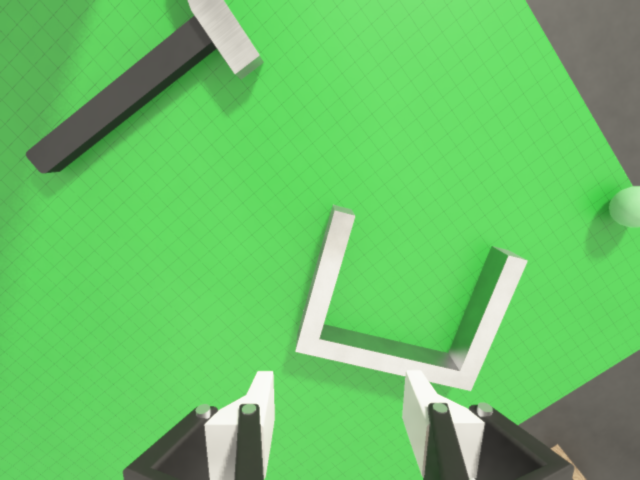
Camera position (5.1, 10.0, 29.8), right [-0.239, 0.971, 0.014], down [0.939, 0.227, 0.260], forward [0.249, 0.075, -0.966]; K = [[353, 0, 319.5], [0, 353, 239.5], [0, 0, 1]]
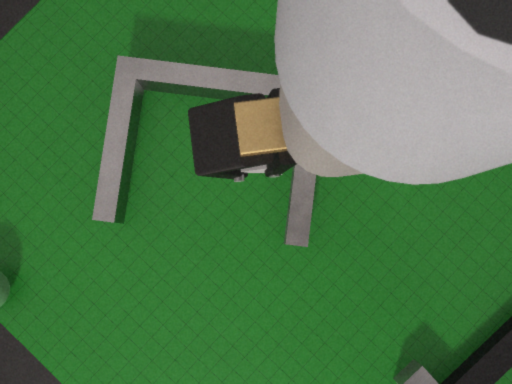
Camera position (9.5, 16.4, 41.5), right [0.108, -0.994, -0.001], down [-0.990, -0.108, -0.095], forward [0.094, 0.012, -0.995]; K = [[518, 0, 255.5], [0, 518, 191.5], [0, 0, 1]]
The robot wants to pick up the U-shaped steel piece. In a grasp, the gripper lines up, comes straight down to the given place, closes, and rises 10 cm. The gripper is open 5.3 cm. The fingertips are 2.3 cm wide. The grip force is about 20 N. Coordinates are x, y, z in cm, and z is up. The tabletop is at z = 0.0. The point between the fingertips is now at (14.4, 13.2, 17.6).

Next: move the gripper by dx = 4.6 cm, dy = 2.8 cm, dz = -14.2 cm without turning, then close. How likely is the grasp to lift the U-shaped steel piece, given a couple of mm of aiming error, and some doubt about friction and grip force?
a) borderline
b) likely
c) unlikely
c
